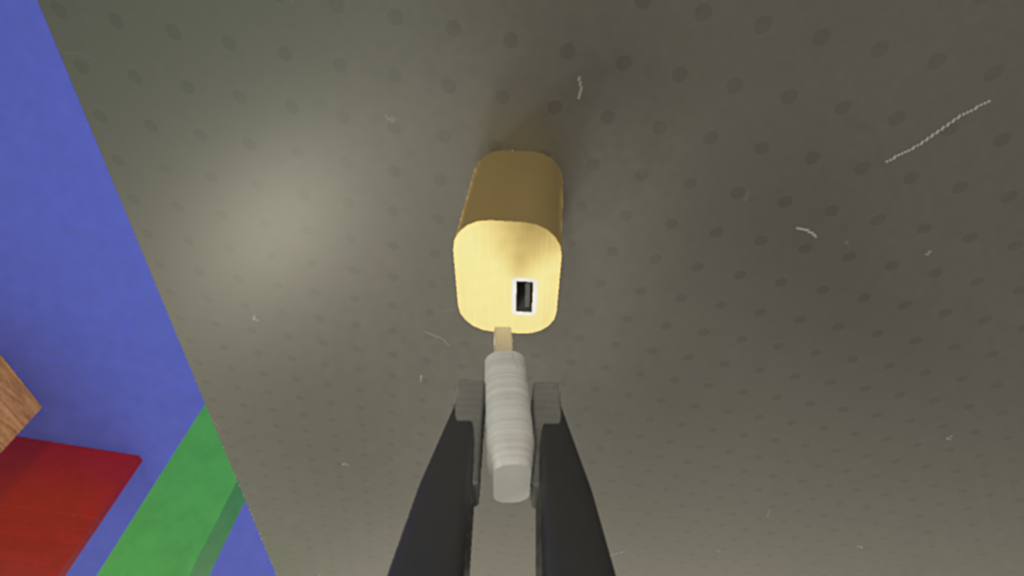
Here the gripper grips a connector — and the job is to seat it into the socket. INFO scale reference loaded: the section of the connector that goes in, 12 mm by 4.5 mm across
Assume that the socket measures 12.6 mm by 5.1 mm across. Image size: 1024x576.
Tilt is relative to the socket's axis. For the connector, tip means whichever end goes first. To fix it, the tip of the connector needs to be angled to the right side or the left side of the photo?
It needs to be angled to the right side.
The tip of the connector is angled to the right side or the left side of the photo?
It is angled to the left side.
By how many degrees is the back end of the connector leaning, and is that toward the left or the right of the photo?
8°, toward the right.
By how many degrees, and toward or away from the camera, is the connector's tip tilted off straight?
5 degrees, away from the camera.
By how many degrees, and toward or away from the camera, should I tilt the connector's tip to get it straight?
5 degrees, toward the camera.
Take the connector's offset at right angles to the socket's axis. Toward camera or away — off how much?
1.2 mm away from the camera.
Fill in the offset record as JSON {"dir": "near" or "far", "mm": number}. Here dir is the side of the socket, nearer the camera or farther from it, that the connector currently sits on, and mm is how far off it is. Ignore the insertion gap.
{"dir": "far", "mm": 1.2}
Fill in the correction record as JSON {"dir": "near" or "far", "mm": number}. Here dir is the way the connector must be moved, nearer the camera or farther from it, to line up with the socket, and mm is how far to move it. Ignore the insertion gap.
{"dir": "near", "mm": 1.2}
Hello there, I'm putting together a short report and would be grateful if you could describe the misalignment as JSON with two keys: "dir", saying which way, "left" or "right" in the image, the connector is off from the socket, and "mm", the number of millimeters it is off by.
{"dir": "left", "mm": 4.7}
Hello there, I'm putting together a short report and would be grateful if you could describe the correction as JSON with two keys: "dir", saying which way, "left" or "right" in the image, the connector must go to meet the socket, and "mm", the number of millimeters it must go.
{"dir": "right", "mm": 4.7}
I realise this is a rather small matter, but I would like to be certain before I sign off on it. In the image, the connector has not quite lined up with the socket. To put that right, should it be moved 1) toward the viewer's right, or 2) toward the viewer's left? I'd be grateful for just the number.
1
